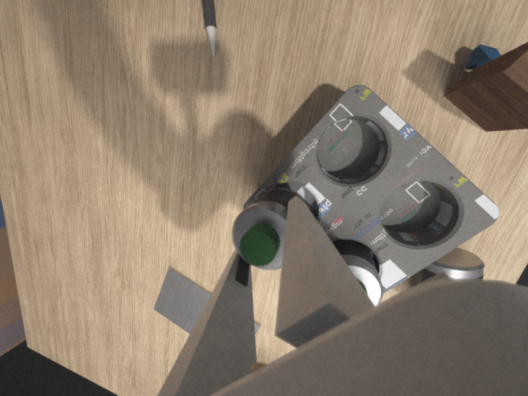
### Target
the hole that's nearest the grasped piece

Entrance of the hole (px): x=288, y=211
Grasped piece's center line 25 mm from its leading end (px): x=275, y=221
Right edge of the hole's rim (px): x=318, y=214
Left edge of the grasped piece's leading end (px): x=260, y=210
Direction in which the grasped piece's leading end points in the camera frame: [0.27, -0.23, 0.93]

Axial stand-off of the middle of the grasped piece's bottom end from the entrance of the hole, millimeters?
Can't tell exactly from this far: roughly 0 to 4 mm. A closer look would help.
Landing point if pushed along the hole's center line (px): x=282, y=211
